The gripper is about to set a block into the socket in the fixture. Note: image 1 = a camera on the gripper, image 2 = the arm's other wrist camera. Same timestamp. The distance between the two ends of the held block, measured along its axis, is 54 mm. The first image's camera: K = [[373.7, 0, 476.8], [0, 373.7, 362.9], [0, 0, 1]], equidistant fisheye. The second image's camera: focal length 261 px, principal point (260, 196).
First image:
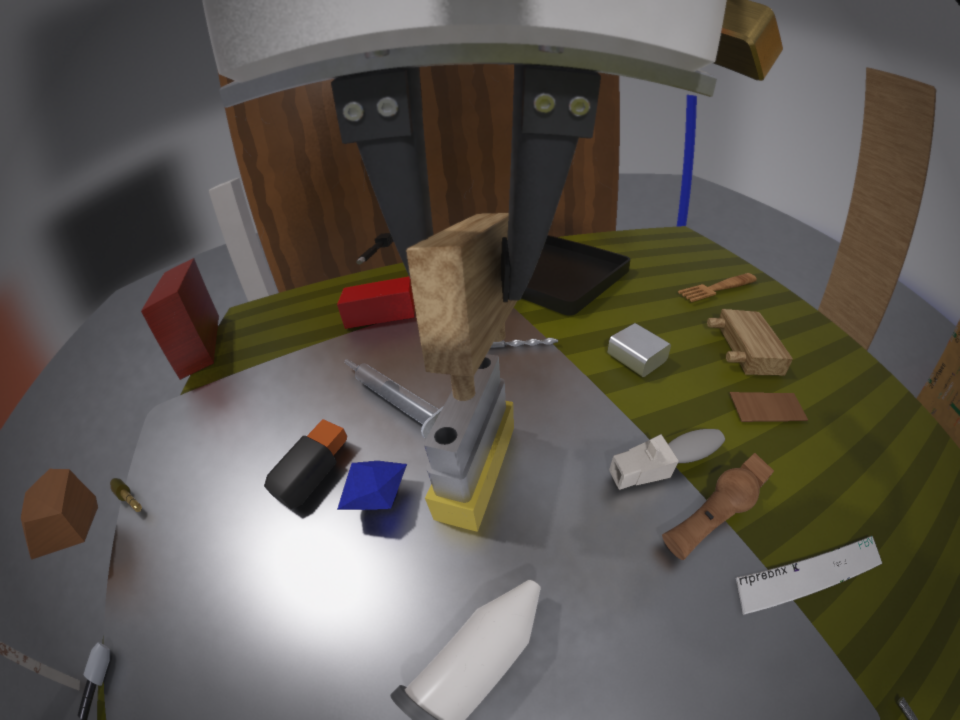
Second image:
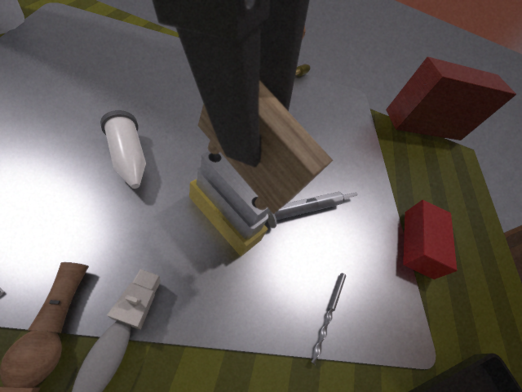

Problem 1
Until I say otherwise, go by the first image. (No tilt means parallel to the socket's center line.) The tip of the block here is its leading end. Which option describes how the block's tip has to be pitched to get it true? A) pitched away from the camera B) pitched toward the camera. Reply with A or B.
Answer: A
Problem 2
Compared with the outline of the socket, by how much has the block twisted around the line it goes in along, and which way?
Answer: Anticlockwise, 2°.
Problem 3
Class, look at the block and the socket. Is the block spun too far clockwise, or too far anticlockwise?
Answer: anticlockwise
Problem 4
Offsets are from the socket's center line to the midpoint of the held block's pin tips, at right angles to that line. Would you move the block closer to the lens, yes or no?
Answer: Yes
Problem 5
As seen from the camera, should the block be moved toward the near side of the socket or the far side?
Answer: near
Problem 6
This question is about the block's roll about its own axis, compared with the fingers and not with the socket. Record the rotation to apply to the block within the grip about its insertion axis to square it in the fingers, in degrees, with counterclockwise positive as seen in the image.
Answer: +18°
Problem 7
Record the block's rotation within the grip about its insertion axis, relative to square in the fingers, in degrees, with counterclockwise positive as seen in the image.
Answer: -18°
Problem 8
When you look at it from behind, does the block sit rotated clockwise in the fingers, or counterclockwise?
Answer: clockwise
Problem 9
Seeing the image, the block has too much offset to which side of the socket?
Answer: The right
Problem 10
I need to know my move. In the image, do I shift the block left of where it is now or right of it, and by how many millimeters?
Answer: Left of it, 8.5 mm
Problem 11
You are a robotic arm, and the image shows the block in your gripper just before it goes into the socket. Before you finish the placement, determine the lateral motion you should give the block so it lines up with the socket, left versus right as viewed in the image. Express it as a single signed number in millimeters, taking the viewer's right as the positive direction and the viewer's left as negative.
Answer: -8.5 mm
